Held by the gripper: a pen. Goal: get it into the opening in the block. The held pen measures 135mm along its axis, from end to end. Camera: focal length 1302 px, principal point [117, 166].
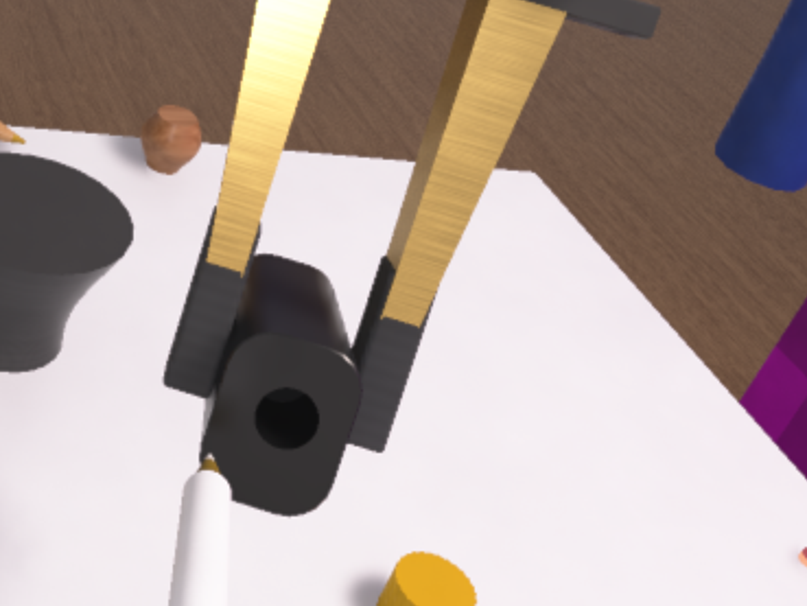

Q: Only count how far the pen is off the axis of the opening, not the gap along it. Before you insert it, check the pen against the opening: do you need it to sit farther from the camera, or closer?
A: Closer
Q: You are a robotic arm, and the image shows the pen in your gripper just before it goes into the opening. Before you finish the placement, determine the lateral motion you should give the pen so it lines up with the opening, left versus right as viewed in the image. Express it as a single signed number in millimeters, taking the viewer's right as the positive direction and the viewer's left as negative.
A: +13 mm
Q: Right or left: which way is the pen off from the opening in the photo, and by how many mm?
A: Left, 13 mm
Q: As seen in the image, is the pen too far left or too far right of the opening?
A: Too far left
